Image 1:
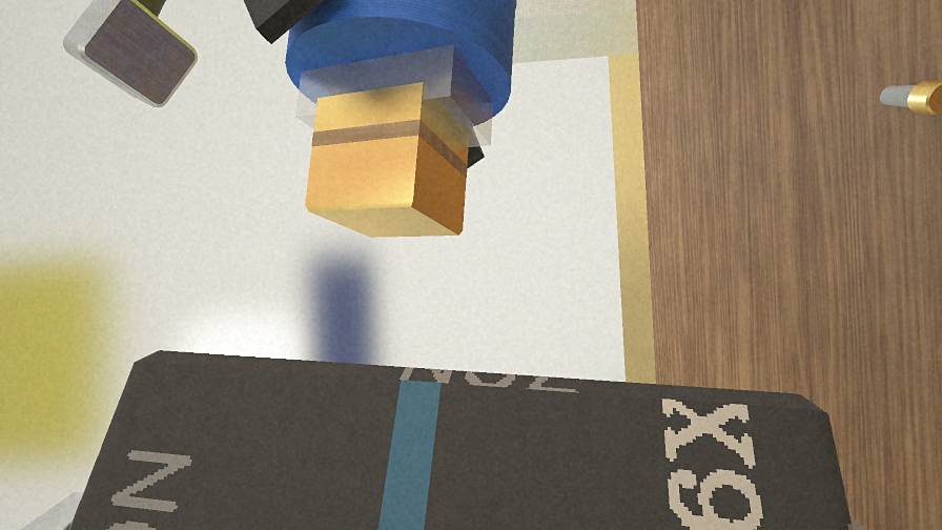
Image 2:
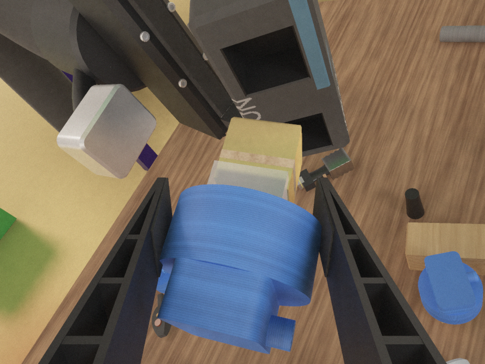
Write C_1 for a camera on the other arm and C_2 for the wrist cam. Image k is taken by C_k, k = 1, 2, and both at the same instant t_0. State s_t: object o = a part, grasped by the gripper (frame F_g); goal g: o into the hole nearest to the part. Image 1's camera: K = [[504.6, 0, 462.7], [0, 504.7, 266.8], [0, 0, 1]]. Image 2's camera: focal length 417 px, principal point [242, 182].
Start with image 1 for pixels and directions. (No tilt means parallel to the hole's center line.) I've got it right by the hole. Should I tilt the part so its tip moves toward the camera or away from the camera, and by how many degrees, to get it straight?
Tip toward the camera, 16°
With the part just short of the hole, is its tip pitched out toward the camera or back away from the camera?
Back away from the camera
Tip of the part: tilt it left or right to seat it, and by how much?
Left by 5°
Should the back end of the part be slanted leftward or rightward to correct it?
It should be slanted rightward.
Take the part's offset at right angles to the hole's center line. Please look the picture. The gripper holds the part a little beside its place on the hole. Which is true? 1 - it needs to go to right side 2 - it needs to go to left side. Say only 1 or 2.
2
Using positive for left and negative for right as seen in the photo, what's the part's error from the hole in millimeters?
-1.2 mm
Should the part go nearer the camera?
No
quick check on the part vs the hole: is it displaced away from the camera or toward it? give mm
toward the camera, 2.7 mm
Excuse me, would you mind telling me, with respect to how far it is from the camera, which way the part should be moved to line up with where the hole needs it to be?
Farther from the camera
